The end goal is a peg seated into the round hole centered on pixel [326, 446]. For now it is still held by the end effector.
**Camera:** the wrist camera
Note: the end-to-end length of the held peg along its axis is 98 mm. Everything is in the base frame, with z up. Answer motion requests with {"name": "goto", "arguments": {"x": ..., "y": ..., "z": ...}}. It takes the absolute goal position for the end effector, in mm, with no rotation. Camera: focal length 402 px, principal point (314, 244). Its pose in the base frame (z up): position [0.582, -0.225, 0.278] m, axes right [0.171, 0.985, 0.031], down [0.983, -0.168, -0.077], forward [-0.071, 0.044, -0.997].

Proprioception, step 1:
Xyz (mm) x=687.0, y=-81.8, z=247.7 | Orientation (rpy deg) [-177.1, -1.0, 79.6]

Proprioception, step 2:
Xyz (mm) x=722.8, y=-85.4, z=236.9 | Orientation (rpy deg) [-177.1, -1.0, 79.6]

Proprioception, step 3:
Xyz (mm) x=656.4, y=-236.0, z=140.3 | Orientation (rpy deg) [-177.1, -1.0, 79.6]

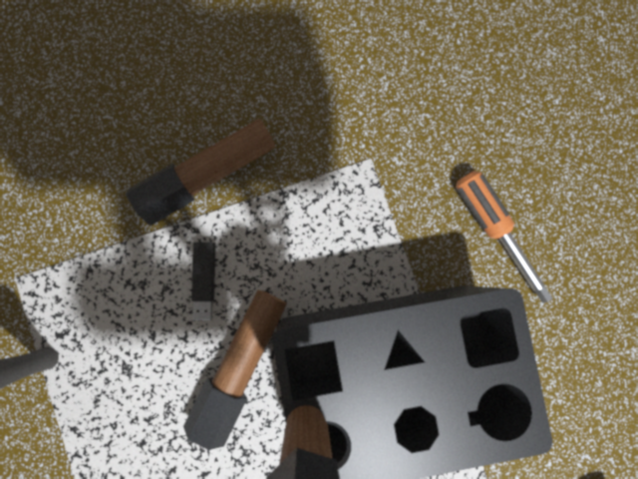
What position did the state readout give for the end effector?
x=656.4, y=-236.0, z=140.3
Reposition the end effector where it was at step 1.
{"name": "goto", "arguments": {"x": 687.0, "y": -81.8, "z": 247.7}}
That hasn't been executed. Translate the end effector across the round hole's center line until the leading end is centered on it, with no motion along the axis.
{"name": "goto", "arguments": {"x": 668.8, "y": -227.5, "z": 140.3}}
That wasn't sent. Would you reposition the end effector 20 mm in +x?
{"name": "goto", "arguments": {"x": 676.4, "y": -236.0, "z": 140.3}}
